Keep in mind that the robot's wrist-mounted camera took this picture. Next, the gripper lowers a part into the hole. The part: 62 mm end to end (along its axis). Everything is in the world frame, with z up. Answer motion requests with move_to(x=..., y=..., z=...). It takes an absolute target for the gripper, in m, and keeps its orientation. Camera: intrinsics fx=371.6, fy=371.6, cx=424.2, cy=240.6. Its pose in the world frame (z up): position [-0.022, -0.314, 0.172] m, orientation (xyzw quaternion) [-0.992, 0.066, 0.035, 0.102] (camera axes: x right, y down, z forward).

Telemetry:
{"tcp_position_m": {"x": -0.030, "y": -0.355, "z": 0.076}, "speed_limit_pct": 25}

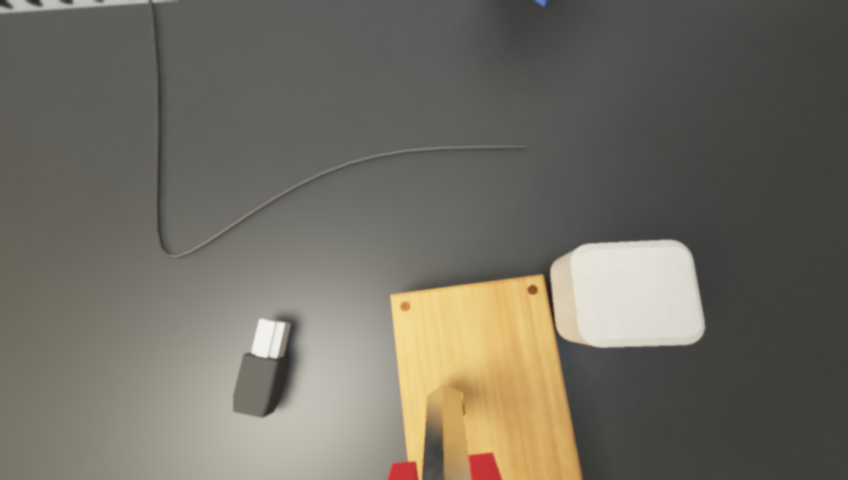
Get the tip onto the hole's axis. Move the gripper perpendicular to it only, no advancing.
move_to(x=-0.030, y=-0.358, z=0.076)

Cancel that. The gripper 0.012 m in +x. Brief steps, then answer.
Now at {"x": -0.030, "y": -0.355, "z": 0.076}
Move by {"x": 0.012, "y": 0.000, "z": 0.000}
x: -0.030 + 0.012 = -0.018
y: -0.355 + 0.000 = -0.355
z: 0.076 + 0.000 = 0.076
So: move_to(x=-0.018, y=-0.355, z=0.076)
